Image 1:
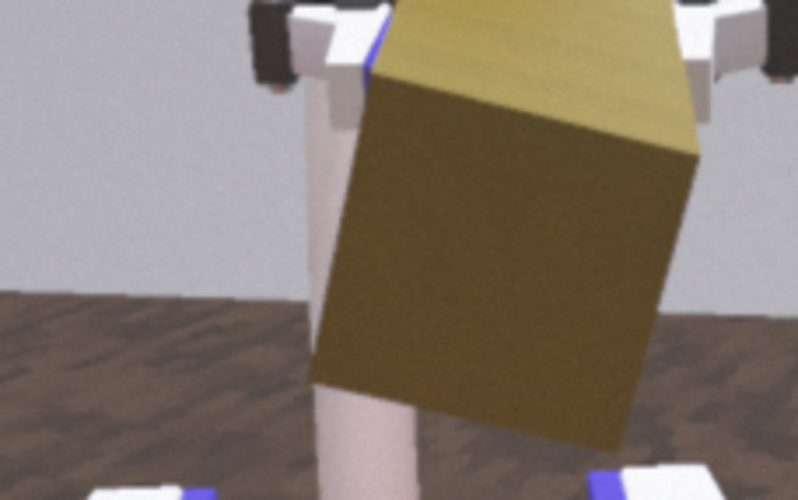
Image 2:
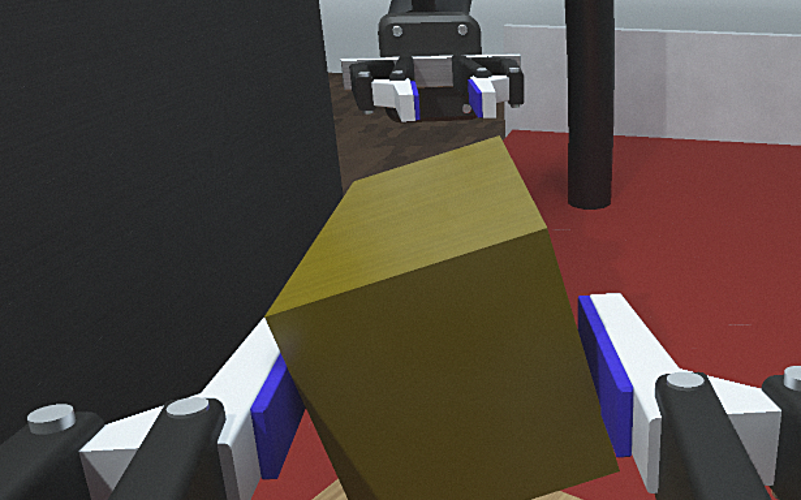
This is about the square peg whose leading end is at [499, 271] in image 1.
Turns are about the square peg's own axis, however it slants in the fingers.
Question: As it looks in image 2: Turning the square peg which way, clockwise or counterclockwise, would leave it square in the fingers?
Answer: clockwise
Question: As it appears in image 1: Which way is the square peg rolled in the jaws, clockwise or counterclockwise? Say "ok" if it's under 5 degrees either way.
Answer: clockwise
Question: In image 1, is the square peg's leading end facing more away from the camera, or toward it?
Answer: toward
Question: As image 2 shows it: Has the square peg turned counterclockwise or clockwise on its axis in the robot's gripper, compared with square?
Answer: counterclockwise
